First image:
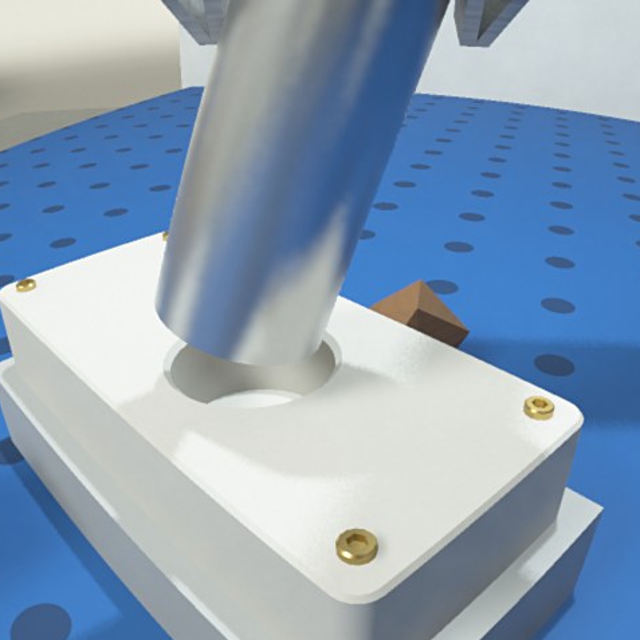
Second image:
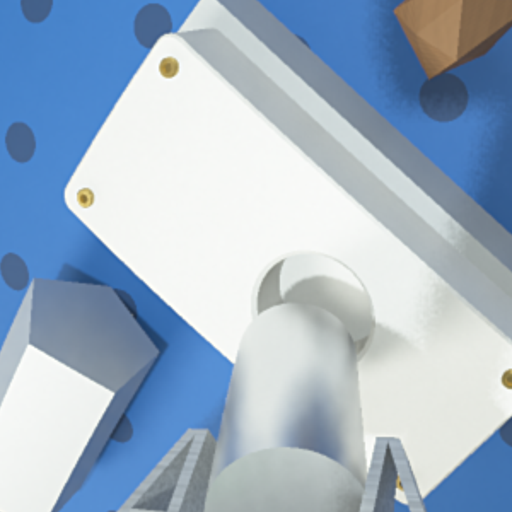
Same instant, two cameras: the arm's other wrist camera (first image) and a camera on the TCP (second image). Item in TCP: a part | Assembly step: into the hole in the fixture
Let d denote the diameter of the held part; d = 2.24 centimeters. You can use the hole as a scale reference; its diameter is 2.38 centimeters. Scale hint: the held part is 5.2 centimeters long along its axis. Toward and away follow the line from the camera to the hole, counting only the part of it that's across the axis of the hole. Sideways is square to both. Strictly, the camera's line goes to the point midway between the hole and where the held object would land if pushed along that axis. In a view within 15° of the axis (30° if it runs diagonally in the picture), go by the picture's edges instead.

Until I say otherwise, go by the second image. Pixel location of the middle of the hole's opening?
(311, 314)

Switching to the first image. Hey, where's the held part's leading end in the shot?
(239, 314)

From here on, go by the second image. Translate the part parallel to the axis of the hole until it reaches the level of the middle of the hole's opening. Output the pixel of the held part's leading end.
(313, 339)

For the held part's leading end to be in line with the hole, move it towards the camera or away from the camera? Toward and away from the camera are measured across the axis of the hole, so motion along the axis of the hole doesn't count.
towards

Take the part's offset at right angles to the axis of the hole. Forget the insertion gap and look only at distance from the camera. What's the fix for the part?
Move it toward the camera.

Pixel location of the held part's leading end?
(296, 360)

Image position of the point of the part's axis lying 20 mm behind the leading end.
(293, 410)

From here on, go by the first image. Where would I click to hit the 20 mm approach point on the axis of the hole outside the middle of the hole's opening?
(243, 223)

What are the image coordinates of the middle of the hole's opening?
(252, 356)

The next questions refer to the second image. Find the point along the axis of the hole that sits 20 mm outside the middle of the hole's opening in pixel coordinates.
(273, 358)

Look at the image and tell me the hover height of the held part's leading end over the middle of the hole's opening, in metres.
0.0094

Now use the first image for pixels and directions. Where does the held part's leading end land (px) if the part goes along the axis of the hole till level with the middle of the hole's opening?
(244, 375)
